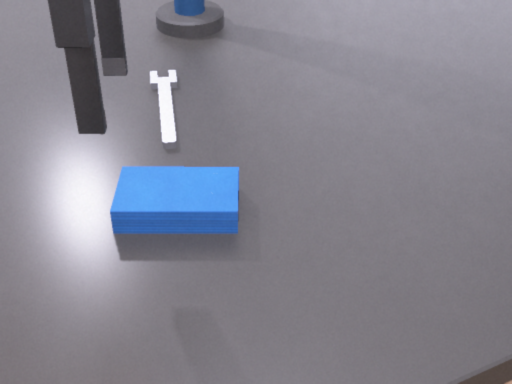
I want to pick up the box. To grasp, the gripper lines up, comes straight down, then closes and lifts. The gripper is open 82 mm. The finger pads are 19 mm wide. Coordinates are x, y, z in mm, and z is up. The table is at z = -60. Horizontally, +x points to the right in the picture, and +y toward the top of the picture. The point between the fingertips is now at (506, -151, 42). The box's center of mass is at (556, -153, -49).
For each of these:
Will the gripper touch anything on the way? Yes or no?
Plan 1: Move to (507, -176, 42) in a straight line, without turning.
No
